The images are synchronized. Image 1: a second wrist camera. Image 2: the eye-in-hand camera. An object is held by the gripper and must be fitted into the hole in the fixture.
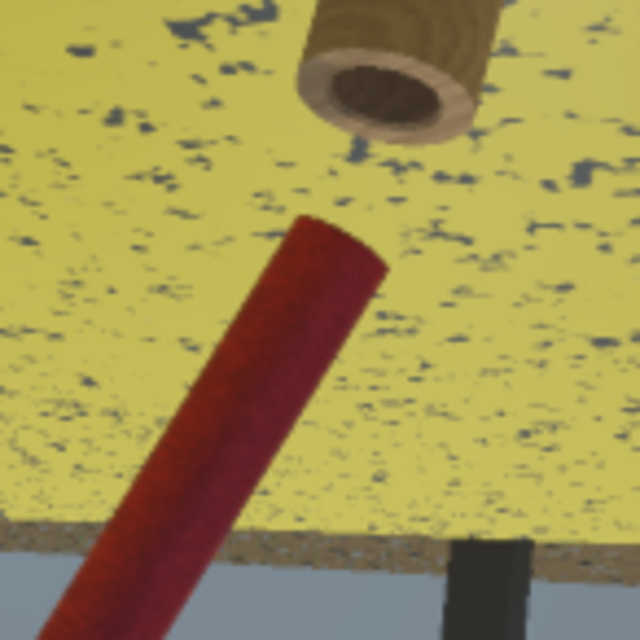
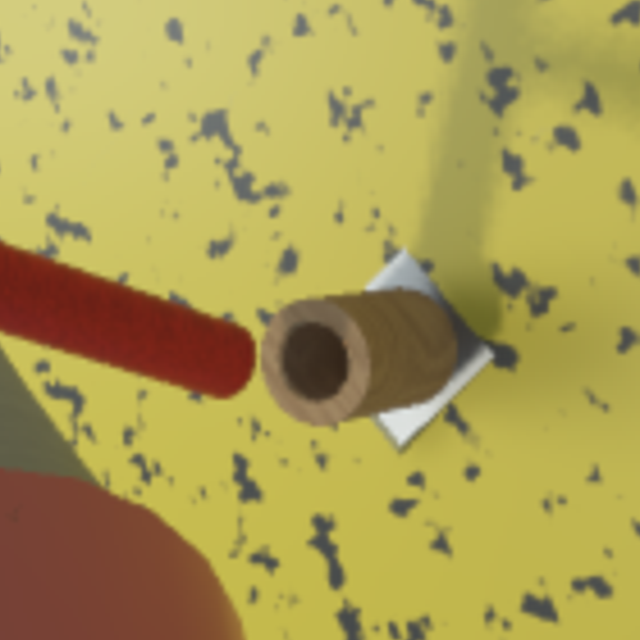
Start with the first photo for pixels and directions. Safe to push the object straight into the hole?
No. Swing the object's rear end 16° right and 9° closer to the camera, pivoting on its leading end. Move the object 3.7 mm closer to the camera. Then push it straight in.
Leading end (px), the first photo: (342, 244)
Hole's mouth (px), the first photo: (383, 99)
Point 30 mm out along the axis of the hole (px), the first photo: (284, 466)
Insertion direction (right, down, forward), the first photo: [0.29, -0.92, 0.28]
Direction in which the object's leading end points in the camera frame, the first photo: [0.53, -0.85, 0.08]
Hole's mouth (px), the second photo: (313, 362)
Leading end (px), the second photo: (226, 361)
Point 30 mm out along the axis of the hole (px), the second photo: (136, 392)
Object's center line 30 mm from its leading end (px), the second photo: (17, 292)
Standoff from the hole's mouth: 10.7 mm
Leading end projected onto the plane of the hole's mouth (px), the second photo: (285, 351)
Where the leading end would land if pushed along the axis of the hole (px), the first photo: (375, 121)

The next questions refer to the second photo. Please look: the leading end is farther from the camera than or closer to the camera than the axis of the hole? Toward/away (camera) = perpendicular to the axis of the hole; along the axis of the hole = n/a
Farther

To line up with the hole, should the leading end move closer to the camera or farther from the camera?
Closer
